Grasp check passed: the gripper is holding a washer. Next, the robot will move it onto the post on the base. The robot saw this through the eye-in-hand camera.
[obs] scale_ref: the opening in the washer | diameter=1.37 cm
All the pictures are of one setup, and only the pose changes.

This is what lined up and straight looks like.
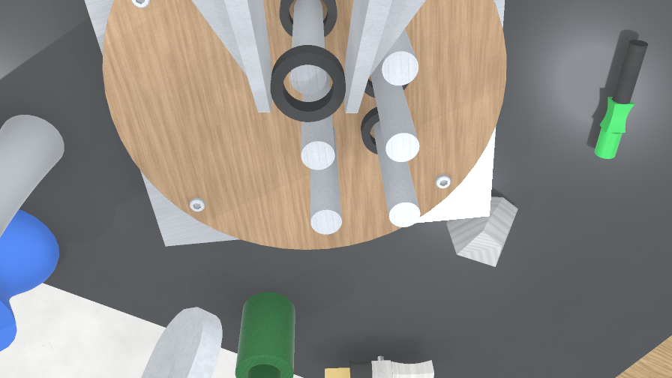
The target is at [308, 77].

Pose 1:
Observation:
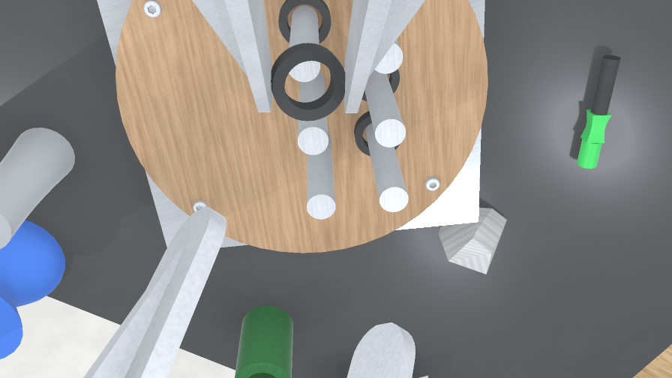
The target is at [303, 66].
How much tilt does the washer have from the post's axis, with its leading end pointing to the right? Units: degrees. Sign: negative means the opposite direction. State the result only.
-10
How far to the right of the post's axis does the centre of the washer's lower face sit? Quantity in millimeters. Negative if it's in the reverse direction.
+0.8
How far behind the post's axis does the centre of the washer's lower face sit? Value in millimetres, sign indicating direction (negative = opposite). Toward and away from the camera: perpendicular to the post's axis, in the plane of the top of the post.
-3.1
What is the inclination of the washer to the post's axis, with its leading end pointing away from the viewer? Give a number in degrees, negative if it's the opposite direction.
+1

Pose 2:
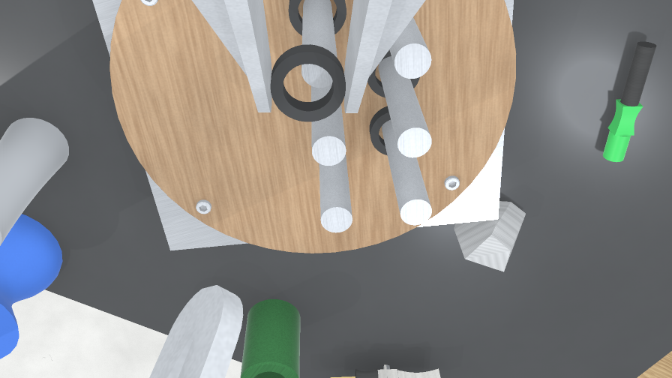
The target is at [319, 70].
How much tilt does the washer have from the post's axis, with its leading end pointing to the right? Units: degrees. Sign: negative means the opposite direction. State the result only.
-1
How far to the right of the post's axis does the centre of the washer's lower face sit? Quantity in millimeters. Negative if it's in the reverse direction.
-3.3
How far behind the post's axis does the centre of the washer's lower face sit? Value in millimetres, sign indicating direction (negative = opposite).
+2.4
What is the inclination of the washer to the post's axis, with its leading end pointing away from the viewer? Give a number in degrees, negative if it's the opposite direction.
0

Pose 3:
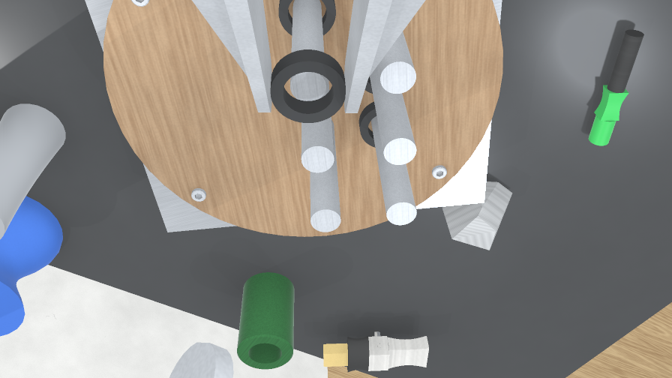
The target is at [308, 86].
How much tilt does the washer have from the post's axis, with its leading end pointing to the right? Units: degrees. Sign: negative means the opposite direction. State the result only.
-1
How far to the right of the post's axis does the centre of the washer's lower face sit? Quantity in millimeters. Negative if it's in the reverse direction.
0.0
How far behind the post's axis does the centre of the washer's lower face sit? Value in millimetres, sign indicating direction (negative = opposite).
-3.9
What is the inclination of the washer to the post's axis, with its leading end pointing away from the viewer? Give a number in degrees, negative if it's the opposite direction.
-6

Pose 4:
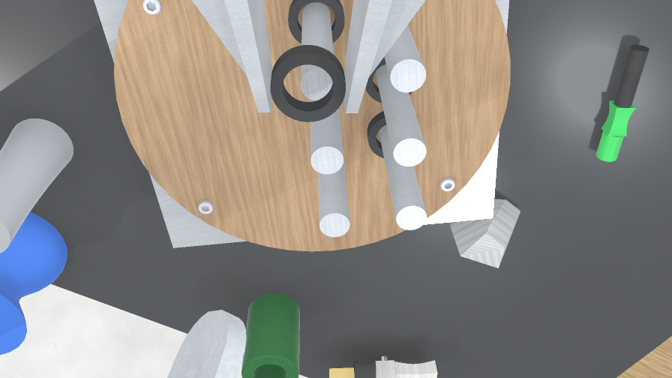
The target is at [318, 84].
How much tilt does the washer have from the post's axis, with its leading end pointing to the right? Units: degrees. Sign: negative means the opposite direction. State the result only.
0
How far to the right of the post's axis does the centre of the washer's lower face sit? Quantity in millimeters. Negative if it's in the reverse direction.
-2.9
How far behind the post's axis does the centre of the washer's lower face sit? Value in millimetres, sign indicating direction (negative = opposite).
-3.4
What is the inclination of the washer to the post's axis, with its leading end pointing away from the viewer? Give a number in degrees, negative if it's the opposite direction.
0

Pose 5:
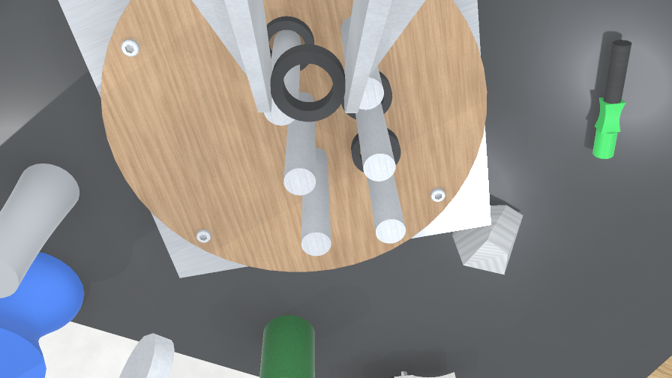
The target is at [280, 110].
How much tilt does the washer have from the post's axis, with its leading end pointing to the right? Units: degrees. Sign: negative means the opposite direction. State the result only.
+2
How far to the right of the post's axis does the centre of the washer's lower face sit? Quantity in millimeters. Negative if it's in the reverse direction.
+7.4
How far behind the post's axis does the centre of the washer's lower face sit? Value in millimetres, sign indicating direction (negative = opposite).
-12.6

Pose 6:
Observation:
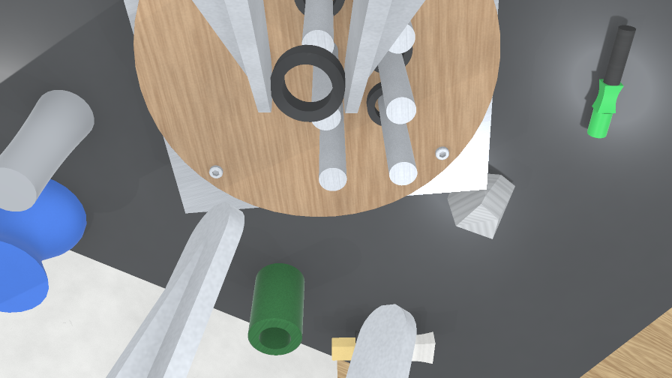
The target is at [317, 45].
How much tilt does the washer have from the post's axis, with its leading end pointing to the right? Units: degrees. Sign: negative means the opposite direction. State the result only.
+5
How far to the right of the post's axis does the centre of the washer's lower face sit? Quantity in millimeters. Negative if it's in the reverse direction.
-2.1
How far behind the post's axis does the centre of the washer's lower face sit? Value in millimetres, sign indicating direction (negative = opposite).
-1.0
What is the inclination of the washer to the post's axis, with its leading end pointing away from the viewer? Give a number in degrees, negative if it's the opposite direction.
0

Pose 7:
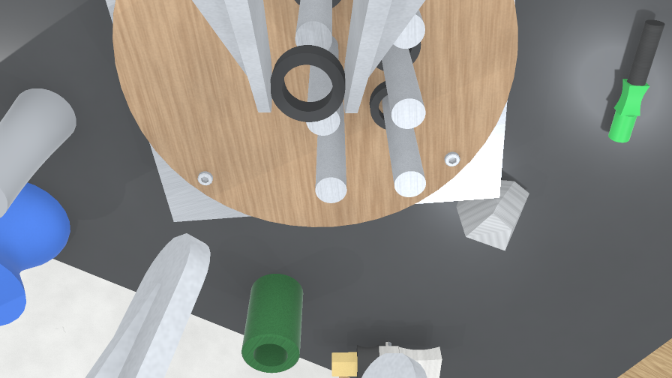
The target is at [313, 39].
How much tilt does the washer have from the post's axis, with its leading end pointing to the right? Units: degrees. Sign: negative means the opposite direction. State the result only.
+3
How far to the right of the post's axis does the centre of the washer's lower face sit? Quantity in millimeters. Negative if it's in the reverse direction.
-0.5
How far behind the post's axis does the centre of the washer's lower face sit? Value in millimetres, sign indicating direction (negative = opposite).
+9.3
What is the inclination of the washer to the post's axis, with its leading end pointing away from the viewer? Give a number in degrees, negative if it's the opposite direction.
0
